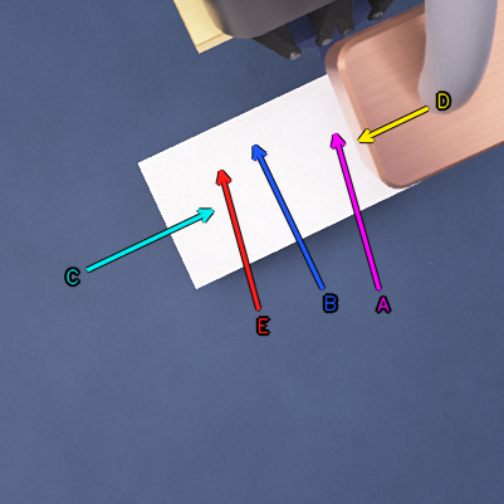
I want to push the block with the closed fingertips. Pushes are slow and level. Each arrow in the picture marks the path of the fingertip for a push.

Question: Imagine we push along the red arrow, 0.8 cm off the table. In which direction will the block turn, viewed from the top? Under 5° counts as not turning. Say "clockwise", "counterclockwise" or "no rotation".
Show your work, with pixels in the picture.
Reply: The push goes from (258, 308) to (221, 172).
In the picture, it goes mostly up.
The center of mass is at (284, 177).
The push's line passes left of the center of mass.
Pushing up, left of the center of mass, turns it clockwise.
Answer: clockwise
